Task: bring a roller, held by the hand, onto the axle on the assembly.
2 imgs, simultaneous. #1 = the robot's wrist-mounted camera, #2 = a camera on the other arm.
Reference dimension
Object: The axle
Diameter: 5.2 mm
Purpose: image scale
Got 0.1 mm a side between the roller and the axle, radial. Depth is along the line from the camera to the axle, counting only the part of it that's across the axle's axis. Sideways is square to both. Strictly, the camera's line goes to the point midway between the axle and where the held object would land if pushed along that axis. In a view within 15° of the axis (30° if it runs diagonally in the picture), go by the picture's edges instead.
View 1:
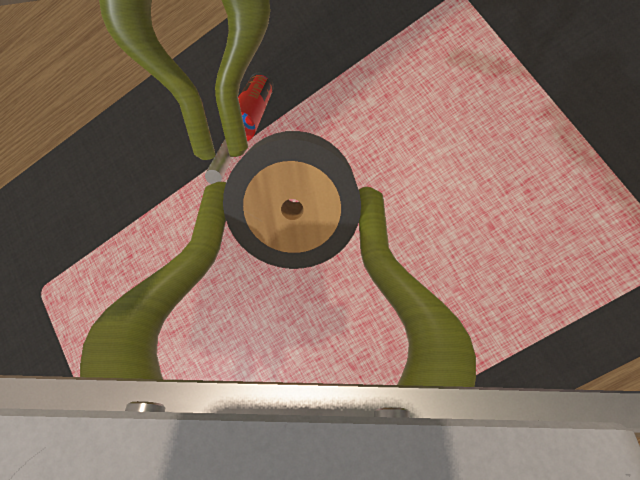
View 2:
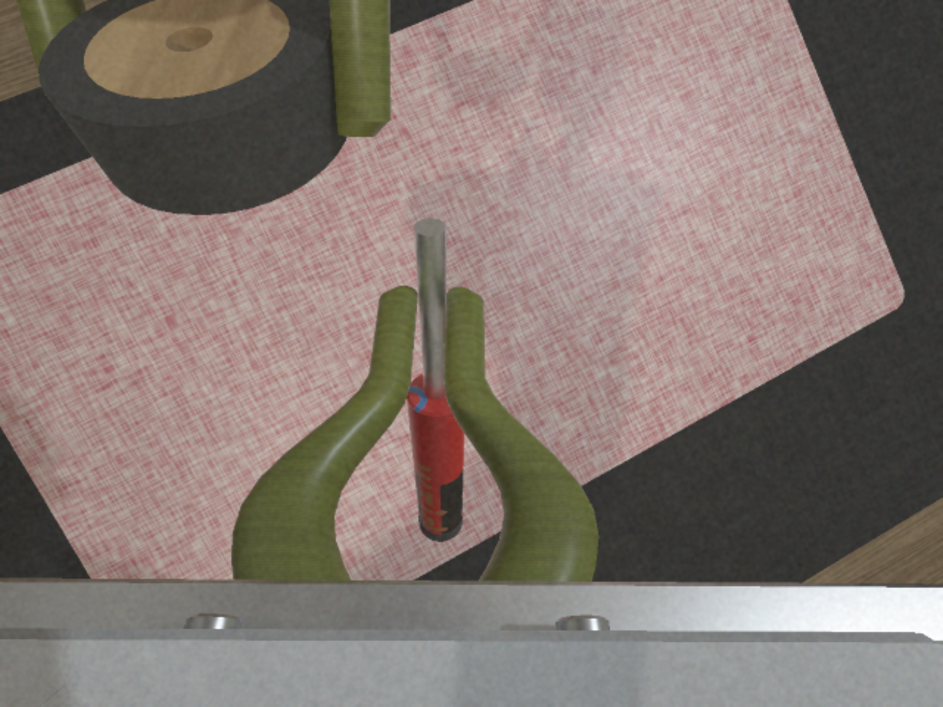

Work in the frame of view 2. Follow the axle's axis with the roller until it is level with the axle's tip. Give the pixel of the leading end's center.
(261, 224)
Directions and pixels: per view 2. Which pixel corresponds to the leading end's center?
(233, 134)
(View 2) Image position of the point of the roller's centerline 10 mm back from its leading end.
(199, 62)
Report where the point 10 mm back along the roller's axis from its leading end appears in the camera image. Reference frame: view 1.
(293, 205)
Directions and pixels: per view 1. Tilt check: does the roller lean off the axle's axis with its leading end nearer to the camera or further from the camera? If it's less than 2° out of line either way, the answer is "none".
Further
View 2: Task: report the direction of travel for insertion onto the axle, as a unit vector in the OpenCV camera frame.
[-0.03, 0.69, 0.72]
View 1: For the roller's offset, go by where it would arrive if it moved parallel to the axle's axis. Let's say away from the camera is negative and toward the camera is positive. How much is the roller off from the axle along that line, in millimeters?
+13.1 mm
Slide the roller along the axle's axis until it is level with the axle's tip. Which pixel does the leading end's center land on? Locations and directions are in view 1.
(298, 168)
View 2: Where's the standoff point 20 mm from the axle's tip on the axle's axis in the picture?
(425, 96)
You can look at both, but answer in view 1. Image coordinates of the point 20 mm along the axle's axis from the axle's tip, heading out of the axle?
(194, 213)
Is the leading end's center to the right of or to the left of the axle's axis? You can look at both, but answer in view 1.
Right
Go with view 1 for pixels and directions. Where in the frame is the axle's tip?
(213, 177)
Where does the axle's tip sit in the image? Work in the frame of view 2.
(429, 227)
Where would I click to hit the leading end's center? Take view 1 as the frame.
(295, 192)
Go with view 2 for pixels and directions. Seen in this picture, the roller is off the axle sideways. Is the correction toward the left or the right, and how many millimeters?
Toward the right, 26.0 mm
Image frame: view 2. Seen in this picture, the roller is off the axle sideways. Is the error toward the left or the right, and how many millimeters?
Toward the left, 26.0 mm
